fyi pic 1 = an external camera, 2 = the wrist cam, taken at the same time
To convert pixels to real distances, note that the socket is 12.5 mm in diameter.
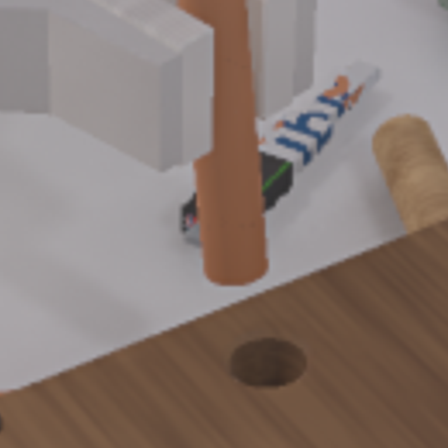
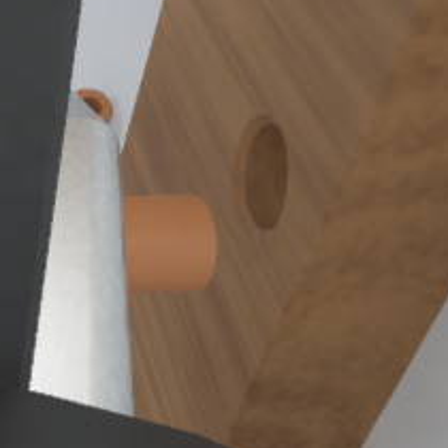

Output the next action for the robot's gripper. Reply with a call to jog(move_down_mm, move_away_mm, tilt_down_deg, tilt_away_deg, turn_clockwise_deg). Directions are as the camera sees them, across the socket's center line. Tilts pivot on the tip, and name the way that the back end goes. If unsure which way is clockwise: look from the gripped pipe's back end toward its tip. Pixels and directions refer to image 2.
jog(-7.6, 7.9, -3, 4, 0)
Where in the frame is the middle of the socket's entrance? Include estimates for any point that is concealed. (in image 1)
[267, 358]
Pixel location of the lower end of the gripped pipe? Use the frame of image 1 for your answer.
[236, 268]
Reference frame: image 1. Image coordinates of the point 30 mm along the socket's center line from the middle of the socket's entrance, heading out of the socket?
[264, 206]
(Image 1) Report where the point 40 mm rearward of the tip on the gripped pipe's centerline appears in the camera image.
[216, 50]
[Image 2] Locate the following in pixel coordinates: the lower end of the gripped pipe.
[193, 242]
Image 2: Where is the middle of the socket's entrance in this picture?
[258, 176]
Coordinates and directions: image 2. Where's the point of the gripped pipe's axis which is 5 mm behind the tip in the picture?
[149, 243]
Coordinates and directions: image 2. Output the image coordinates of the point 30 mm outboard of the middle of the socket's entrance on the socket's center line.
[2, 168]
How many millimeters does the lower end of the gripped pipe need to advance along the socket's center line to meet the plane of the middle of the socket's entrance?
10.4 mm
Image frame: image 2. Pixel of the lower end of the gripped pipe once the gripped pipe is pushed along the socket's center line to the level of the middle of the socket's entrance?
[288, 245]
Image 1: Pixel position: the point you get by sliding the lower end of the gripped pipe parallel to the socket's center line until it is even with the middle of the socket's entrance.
[237, 319]
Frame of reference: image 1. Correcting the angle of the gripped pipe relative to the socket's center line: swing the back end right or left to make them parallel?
right
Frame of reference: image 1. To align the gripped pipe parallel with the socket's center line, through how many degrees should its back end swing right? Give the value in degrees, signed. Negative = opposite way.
+3
